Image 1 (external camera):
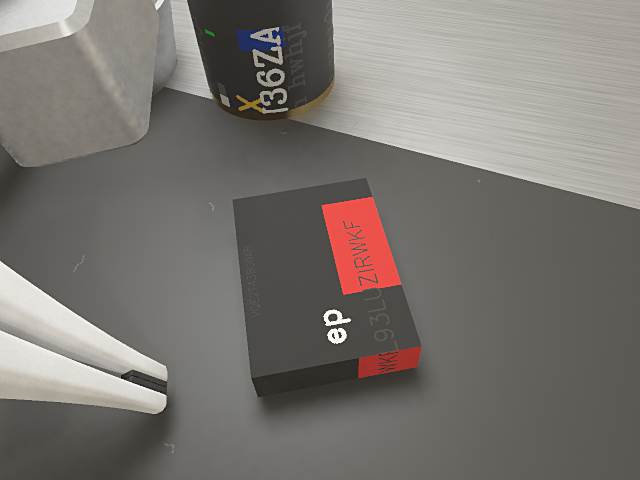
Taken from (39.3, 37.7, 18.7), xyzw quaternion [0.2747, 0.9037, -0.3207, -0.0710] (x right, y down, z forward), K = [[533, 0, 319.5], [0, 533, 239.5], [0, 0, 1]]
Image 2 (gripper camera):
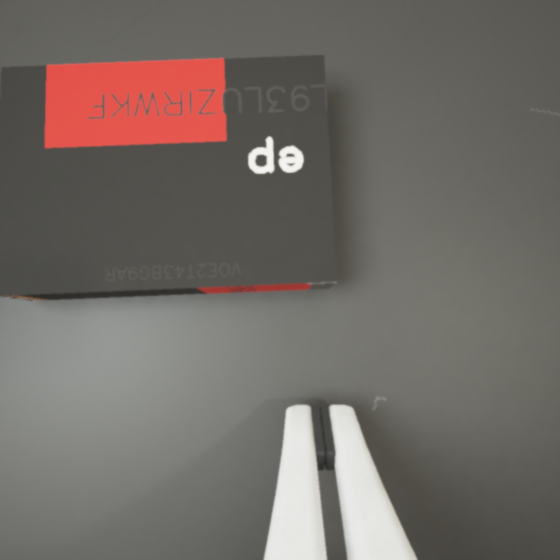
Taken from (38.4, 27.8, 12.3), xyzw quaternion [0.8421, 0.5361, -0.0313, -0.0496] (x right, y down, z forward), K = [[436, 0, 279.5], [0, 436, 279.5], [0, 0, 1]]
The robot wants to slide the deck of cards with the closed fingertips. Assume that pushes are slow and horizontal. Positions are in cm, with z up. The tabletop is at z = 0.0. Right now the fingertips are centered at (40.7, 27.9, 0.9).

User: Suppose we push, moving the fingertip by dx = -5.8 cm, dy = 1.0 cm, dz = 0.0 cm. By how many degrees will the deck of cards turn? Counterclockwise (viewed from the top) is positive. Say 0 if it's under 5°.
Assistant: 19
